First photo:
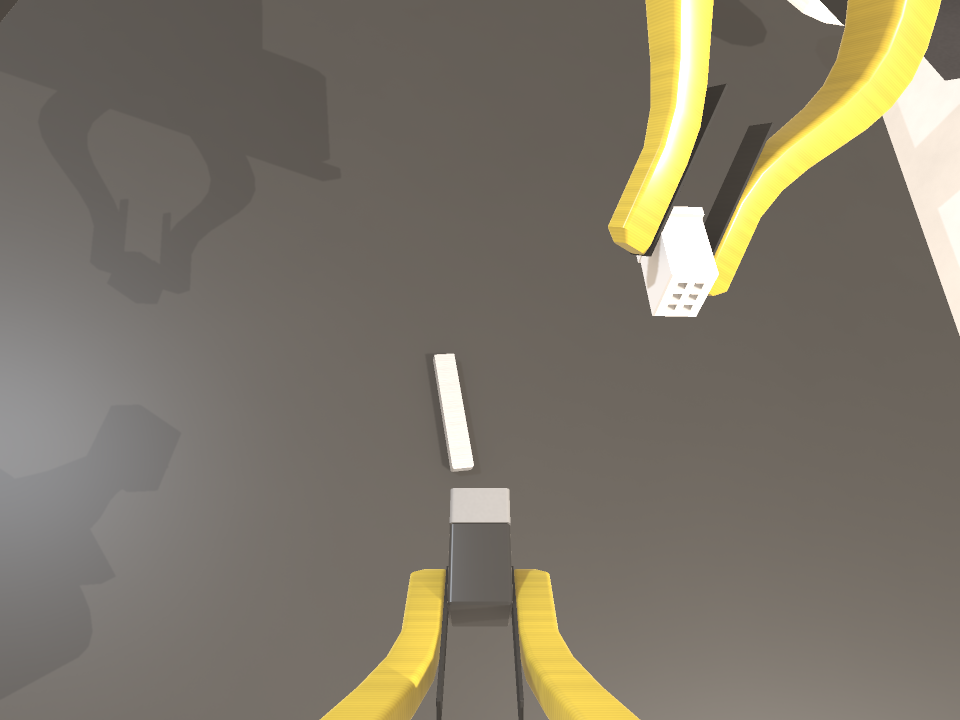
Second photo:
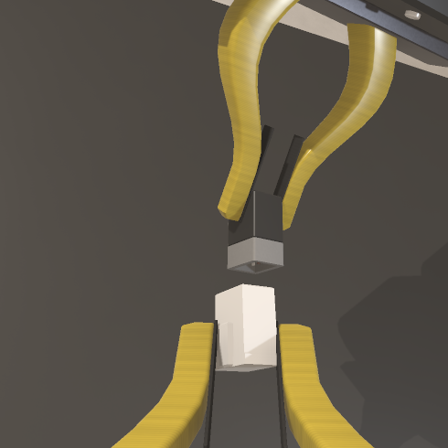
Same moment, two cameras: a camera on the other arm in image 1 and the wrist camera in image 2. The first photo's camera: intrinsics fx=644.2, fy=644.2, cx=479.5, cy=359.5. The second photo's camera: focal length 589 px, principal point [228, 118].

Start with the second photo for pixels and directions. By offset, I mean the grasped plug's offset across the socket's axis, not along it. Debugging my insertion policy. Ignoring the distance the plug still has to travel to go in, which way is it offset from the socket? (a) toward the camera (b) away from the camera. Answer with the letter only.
a
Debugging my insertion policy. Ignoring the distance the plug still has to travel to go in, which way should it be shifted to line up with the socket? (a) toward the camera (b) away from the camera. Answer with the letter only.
b
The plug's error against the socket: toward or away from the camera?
Toward
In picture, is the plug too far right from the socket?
No
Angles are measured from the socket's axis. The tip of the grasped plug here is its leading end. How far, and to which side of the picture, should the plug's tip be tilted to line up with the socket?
2° to the right
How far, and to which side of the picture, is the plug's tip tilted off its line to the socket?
2° to the left
